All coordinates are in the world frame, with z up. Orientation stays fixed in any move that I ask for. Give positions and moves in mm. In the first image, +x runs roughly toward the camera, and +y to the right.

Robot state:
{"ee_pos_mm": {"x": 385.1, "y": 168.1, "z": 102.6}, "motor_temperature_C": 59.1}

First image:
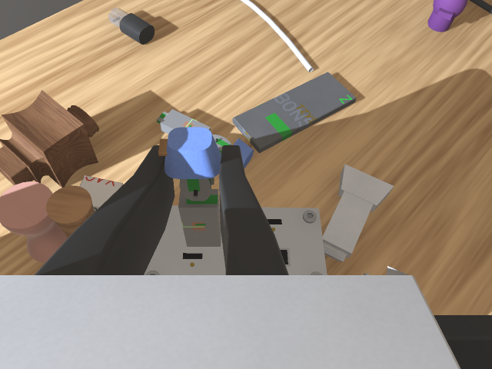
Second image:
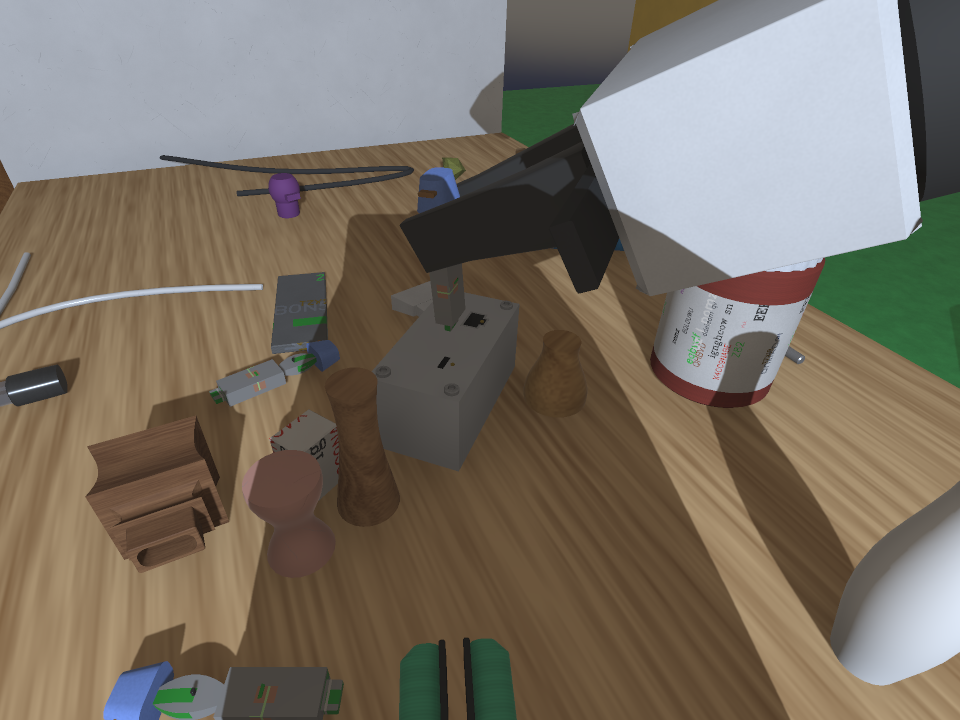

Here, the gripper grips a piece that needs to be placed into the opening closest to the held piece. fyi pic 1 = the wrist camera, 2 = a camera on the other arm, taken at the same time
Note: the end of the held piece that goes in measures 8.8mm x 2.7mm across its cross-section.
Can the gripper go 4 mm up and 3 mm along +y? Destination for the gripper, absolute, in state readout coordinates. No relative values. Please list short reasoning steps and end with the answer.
Now at {"x": 385.1, "y": 168.1, "z": 102.6}
Move by {"x": 0.0, "y": 3.0, "z": 4.0}
x: 385.1 + 0.0 = 385.1
y: 168.1 + 3.0 = 171.1
z: 102.6 + 4.0 = 106.6
So: {"x": 385.1, "y": 171.1, "z": 106.6}

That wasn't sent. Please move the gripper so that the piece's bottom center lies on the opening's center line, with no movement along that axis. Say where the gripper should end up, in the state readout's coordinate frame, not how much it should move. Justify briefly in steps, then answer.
Now at {"x": 385.1, "y": 168.1, "z": 102.6}
Move by {"x": -1.5, "y": -6.1, "z": 0.0}
x: 385.1 - 1.5 = 383.6
y: 168.1 - 6.1 = 162.0
z: 102.6 + 0.0 = 102.6
So: {"x": 383.6, "y": 162.0, "z": 102.6}
